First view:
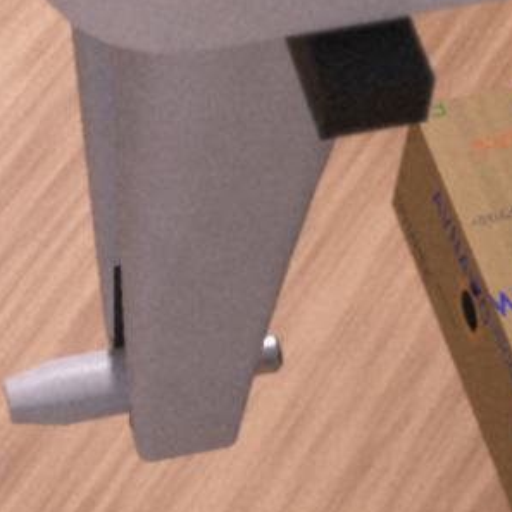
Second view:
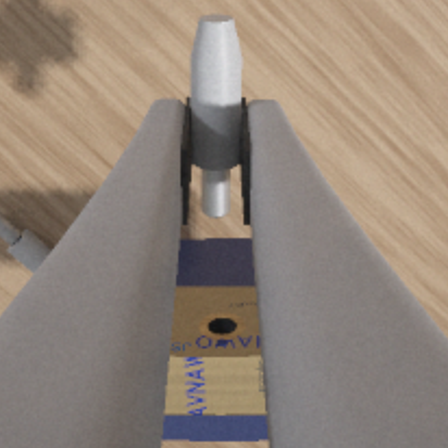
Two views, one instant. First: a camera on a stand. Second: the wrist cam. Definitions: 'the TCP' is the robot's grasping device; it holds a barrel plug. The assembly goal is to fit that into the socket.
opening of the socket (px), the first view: (469, 310)
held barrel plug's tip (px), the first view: (279, 351)
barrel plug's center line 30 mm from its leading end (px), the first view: (63, 391)
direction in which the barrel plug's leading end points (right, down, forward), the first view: [0.98, -0.17, 0.11]
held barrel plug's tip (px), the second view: (215, 213)
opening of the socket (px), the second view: (222, 326)
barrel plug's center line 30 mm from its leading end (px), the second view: (216, 60)
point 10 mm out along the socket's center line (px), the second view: (221, 287)
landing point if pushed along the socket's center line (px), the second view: (219, 329)
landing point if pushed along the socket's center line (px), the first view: (472, 310)
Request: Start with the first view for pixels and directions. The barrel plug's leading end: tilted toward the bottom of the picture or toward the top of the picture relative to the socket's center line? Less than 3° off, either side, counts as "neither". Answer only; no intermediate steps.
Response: neither
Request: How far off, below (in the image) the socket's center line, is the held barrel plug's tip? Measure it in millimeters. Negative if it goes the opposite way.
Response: 0.0
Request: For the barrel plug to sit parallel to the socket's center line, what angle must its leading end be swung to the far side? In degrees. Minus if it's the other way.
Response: 1
